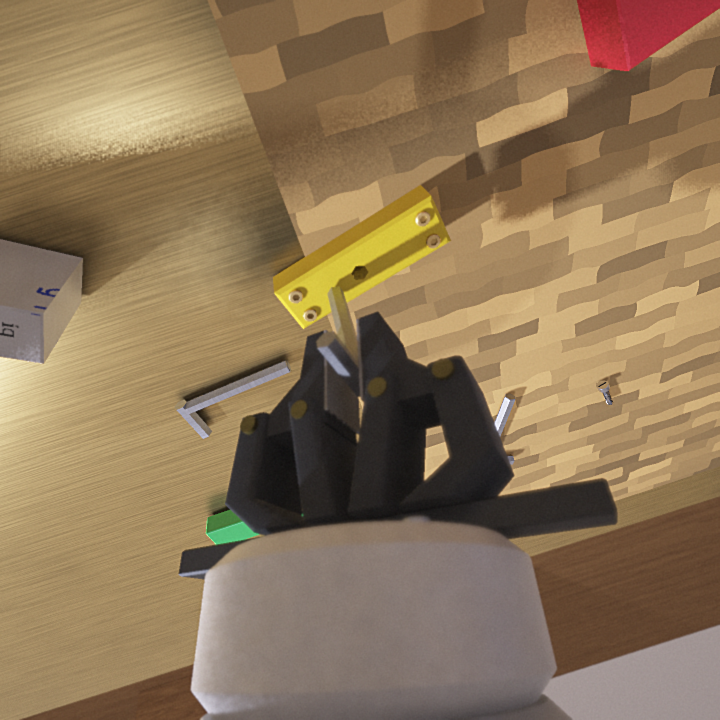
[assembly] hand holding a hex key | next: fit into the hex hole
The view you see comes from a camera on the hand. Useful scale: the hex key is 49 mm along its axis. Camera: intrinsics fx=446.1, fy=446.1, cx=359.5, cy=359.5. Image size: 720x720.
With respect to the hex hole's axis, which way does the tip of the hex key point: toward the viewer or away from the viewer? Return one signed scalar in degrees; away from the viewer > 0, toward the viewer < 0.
0

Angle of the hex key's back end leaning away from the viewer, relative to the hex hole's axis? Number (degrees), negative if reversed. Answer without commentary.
0

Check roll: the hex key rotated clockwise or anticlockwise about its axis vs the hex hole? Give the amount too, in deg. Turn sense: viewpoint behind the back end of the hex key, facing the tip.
0°

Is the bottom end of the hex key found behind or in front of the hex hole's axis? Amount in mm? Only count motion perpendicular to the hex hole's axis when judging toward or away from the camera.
Behind, 2.9 mm

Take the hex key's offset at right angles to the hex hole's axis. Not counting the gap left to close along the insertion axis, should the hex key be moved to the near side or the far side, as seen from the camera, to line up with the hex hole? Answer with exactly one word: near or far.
near

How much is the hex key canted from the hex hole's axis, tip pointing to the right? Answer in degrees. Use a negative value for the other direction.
1
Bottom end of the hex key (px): [335, 292]
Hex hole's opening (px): [359, 272]
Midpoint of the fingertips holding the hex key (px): [356, 341]
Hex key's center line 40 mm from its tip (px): [355, 367]
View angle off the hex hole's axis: 28°
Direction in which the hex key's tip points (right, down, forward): [-0.17, -0.60, 0.78]
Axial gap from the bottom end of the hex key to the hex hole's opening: 1.6 mm
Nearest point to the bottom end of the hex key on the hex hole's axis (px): [360, 274]
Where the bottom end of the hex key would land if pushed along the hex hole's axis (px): [334, 290]
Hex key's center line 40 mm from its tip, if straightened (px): [357, 365]
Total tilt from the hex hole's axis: 1°
